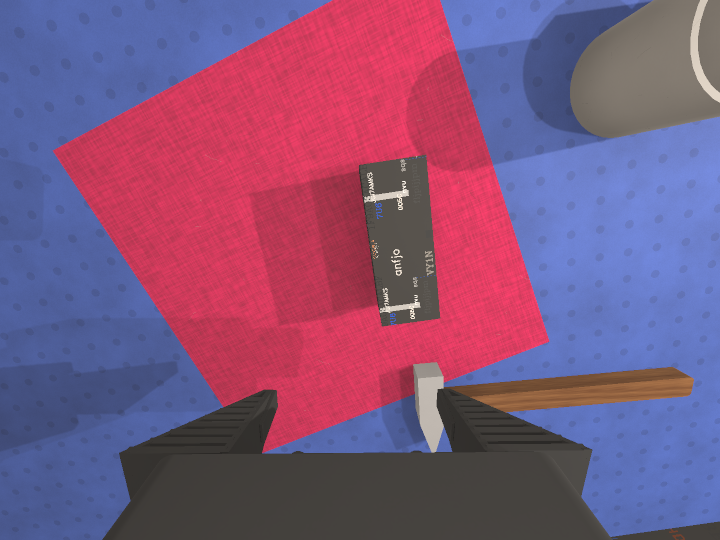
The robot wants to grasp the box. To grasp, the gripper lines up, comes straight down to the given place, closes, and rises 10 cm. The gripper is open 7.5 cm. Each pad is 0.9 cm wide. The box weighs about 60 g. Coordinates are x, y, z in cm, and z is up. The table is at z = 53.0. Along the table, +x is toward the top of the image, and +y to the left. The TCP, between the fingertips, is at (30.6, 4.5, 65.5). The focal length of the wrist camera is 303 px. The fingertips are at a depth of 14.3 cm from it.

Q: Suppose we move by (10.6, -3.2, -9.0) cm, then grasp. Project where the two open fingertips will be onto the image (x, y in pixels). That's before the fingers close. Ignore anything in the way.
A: (348, 172) and (460, 173)

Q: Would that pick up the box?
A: Yes.
